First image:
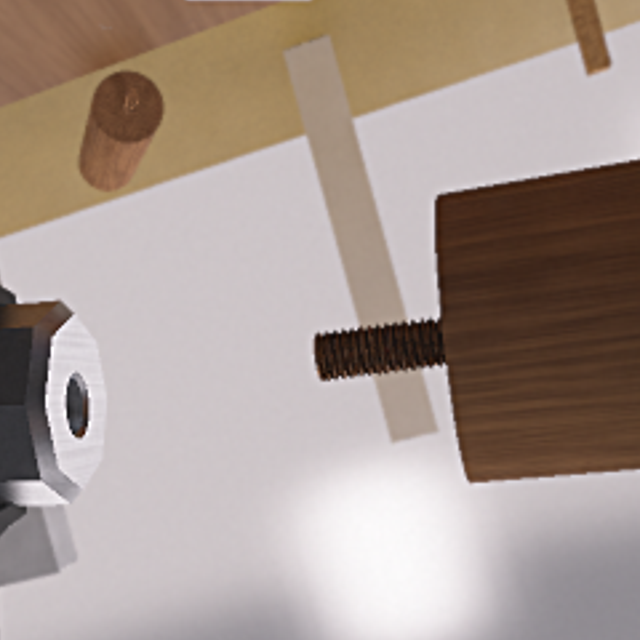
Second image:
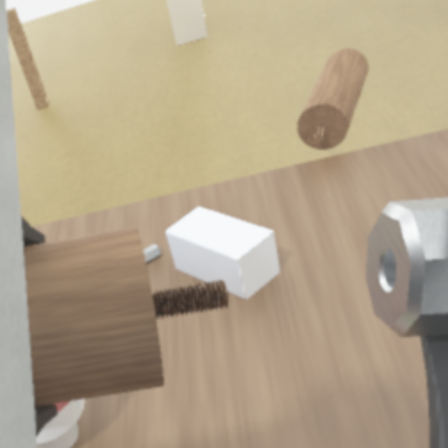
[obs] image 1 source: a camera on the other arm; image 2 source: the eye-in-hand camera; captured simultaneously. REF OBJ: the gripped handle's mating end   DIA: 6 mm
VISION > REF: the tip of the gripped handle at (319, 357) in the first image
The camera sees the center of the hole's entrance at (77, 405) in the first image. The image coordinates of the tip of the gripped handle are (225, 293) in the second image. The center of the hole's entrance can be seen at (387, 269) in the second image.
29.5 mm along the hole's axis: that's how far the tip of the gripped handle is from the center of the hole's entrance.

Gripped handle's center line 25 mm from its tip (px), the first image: (554, 327)
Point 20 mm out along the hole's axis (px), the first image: (237, 398)
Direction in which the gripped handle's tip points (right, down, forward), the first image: [-0.91, 0.10, 0.40]
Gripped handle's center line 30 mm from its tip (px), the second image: (73, 319)
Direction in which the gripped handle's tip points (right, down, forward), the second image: [0.98, -0.17, -0.04]
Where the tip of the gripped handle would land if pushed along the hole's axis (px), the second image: (380, 282)
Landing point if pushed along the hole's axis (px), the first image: (80, 370)
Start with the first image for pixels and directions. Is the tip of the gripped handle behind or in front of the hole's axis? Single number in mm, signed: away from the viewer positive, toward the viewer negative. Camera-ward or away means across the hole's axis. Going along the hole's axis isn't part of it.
1.4
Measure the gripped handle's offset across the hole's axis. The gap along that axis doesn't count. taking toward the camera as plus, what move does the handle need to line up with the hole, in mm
+1.4 mm
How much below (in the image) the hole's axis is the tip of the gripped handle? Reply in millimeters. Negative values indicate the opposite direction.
-4.3
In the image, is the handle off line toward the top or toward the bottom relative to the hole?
Toward the top
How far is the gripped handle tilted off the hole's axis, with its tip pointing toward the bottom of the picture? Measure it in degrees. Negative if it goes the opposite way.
4
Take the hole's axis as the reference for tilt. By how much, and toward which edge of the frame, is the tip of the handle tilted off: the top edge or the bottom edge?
4° toward the bottom edge
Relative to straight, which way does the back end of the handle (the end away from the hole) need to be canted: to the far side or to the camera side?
Far side
